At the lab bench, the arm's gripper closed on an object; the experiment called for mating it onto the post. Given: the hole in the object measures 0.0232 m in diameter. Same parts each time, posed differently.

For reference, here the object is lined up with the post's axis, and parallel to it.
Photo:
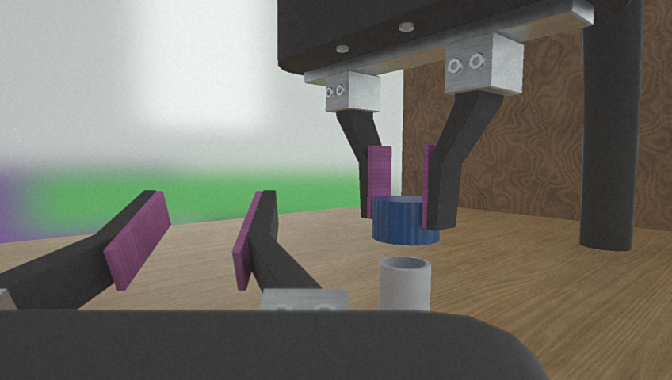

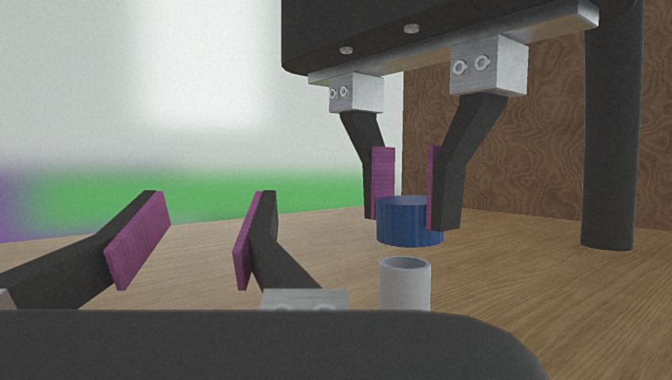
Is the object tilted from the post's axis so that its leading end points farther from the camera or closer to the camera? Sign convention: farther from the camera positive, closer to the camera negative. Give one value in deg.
3

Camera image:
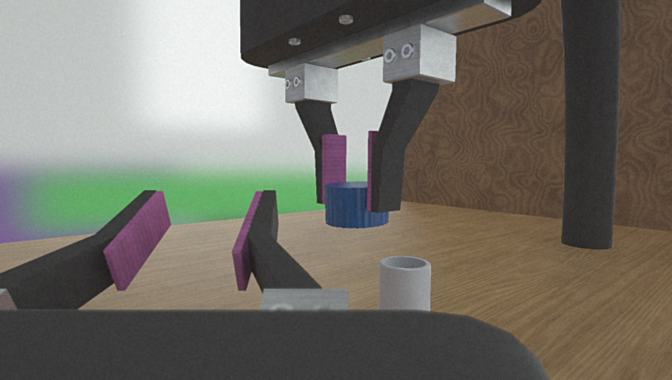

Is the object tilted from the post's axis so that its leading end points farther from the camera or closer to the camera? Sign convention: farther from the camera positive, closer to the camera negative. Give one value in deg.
2

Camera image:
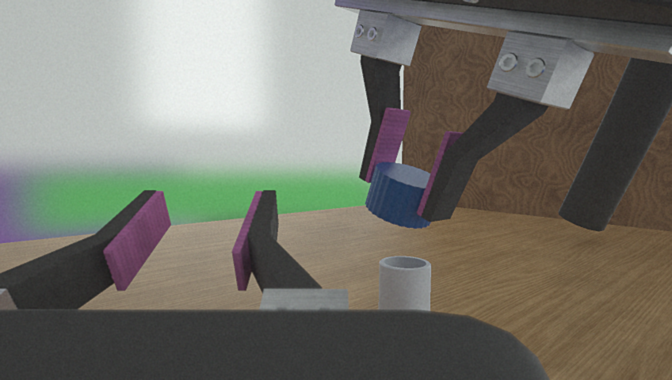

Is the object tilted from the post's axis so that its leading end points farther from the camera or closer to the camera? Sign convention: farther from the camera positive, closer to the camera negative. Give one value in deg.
14

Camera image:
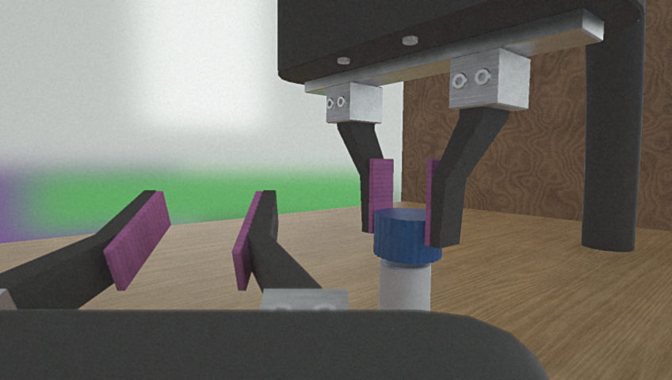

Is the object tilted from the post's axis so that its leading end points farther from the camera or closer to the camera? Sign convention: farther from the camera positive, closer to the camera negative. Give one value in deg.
2

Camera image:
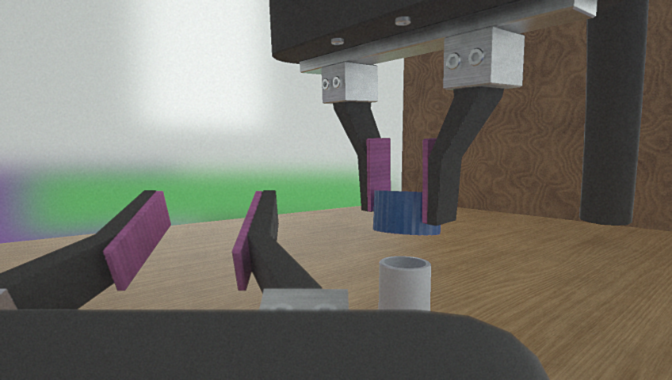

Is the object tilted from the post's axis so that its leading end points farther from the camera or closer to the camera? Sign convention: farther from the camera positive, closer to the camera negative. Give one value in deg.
-6

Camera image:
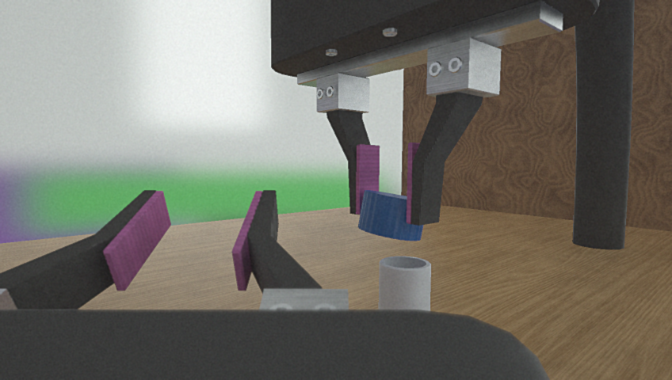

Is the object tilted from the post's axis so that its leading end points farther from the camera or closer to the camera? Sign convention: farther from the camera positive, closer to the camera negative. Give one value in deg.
-3

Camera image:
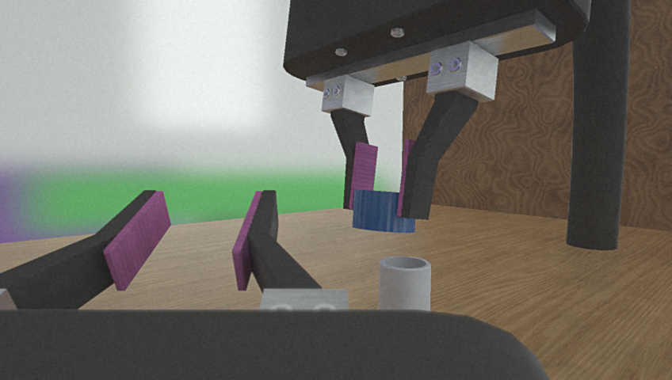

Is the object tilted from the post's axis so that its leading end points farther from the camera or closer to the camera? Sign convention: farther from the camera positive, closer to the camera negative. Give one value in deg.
-7
